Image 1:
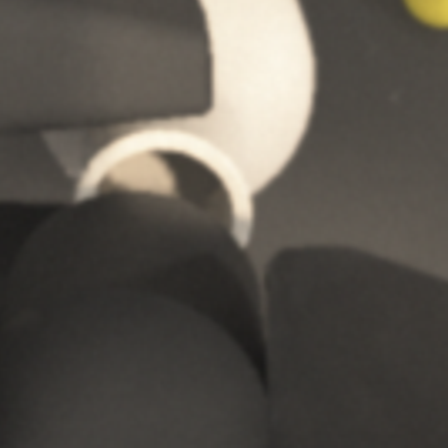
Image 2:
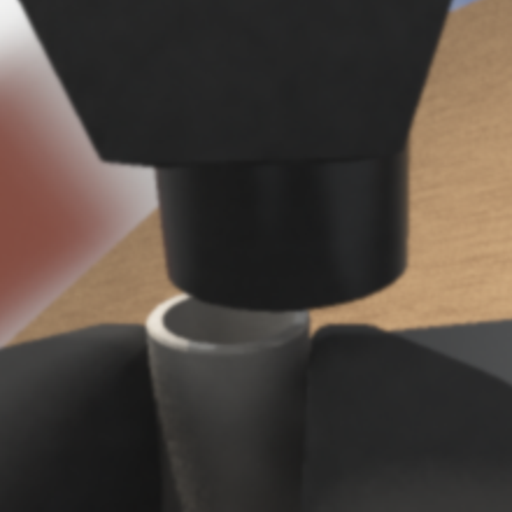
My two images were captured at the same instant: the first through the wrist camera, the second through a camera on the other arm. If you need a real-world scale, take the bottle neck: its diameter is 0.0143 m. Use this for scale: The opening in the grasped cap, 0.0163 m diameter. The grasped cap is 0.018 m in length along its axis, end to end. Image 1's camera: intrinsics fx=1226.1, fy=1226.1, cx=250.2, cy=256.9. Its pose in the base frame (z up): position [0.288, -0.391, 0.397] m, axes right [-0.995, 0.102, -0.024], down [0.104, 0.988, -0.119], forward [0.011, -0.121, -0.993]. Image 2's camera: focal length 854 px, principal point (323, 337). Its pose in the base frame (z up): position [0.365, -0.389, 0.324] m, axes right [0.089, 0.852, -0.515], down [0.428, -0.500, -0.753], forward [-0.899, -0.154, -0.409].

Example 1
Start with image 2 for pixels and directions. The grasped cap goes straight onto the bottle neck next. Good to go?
Not yet. Shift the grasped cap 5 mm to the left and 3 mm away from the viewer. Then push it straight on.
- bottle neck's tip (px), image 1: (162, 217)
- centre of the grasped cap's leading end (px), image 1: (135, 309)
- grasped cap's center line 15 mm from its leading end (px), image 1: (119, 403)
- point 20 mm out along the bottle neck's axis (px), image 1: (153, 332)
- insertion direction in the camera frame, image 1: [-0.04, -0.41, 0.91]
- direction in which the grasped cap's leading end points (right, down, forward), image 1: [-0.02, -0.38, 0.92]
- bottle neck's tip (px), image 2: (229, 315)
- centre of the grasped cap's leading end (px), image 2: (288, 263)
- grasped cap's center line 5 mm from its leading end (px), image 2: (285, 205)
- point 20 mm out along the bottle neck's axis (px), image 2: (216, 80)
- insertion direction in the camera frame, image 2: [0.00, 0.90, 0.43]
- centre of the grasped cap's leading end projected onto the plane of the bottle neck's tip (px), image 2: (289, 325)
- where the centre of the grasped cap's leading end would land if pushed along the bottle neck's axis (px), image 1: (138, 278)
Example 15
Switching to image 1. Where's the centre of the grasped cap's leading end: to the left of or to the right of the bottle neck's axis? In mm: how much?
left, 1 mm
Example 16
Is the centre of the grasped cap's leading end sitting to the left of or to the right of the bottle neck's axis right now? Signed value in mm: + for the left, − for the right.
+1
